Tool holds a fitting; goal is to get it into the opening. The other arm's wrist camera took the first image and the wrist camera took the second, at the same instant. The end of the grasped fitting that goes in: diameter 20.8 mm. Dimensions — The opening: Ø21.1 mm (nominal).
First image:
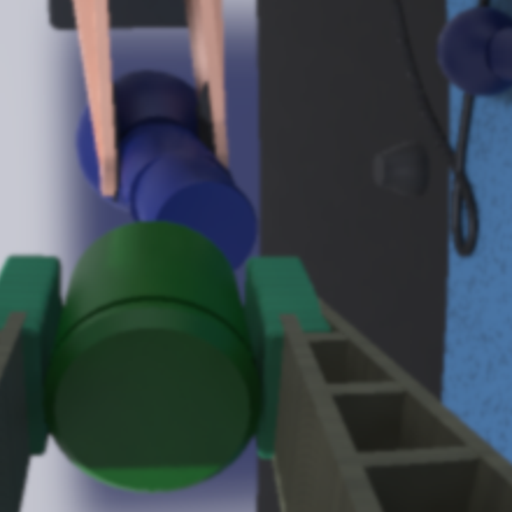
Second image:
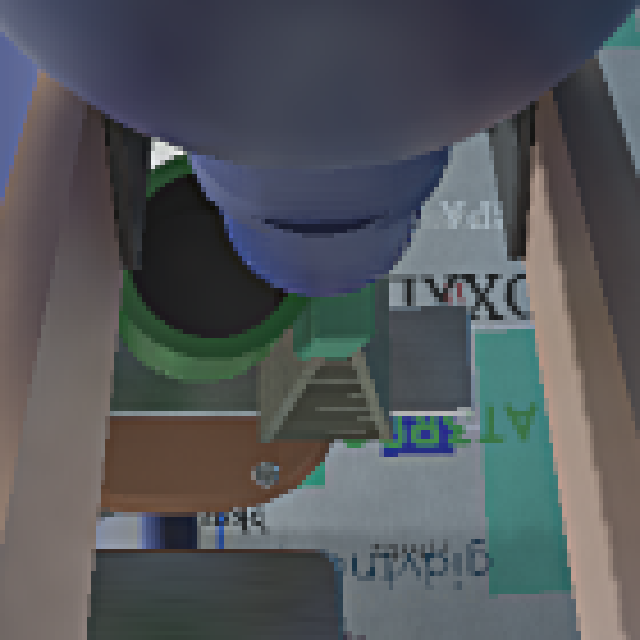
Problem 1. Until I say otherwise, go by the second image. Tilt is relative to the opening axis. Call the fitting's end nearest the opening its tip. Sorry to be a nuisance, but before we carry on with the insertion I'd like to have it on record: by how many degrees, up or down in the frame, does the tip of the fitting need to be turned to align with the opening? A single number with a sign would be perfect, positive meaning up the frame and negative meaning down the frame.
+3°
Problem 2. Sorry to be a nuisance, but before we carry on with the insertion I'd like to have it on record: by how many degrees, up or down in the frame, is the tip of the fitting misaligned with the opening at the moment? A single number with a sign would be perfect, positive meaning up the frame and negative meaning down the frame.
-3°
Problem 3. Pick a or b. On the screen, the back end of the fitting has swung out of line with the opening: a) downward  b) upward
b
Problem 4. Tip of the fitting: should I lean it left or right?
Left.
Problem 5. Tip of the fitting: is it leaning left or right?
Right.
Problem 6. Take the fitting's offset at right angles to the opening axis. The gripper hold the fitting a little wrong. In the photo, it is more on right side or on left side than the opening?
Right side
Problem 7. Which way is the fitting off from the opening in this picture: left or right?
right
